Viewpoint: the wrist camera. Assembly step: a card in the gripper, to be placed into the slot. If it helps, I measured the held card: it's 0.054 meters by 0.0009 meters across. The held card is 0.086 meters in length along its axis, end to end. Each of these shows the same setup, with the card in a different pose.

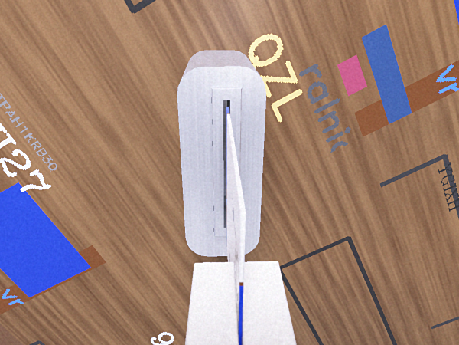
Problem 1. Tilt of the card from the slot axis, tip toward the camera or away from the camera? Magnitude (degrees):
0°
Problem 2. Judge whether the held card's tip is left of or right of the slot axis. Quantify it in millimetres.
0 mm
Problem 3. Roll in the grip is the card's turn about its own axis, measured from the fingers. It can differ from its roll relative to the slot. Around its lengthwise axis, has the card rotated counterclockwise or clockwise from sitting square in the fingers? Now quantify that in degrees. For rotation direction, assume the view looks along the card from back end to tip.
0°
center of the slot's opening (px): (226, 169)

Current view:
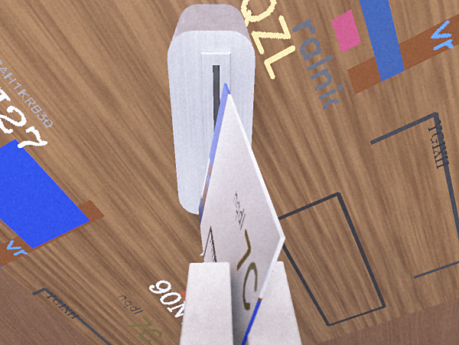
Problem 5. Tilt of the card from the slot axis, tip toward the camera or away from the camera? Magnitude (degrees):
0°
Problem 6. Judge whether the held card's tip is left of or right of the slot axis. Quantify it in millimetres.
left, 3 mm
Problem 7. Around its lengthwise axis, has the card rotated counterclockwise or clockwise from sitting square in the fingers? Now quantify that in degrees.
clockwise, 12°
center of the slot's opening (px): (216, 132)

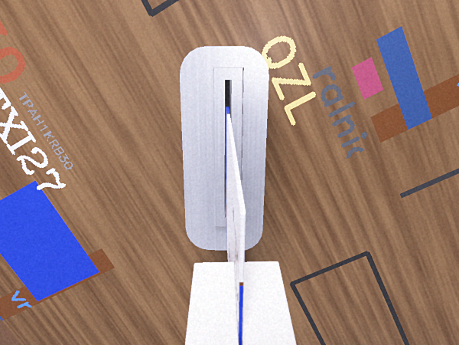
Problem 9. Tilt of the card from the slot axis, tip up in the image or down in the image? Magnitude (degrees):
up, 7°
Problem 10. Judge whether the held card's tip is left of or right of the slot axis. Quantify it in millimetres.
0 mm
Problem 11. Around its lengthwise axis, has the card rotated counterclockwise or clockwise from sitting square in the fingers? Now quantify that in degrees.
0°
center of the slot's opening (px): (227, 153)

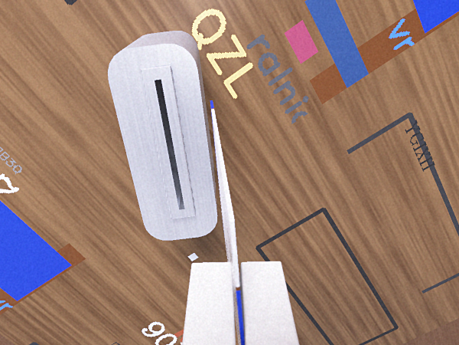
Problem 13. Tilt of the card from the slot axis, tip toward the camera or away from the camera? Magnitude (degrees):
toward, 1°
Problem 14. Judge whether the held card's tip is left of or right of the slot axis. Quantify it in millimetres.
right, 20 mm
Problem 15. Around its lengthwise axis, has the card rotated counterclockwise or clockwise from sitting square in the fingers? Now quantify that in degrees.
counterclockwise, 5°
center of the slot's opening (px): (170, 150)

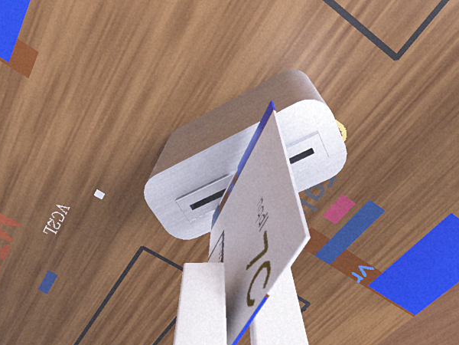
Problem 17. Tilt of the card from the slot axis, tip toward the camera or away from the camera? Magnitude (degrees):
toward, 2°
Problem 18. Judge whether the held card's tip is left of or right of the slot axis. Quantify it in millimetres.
left, 4 mm
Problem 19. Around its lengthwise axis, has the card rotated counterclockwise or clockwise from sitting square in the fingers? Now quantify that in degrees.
clockwise, 24°
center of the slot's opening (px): (249, 180)

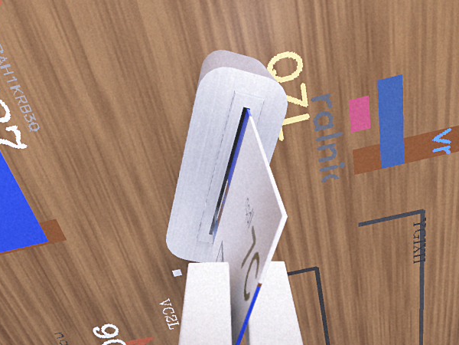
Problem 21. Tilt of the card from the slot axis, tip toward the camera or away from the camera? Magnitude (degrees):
0°
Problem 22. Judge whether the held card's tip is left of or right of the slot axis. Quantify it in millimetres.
right, 1 mm
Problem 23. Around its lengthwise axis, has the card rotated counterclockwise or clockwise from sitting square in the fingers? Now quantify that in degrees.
clockwise, 15°
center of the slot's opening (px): (227, 176)
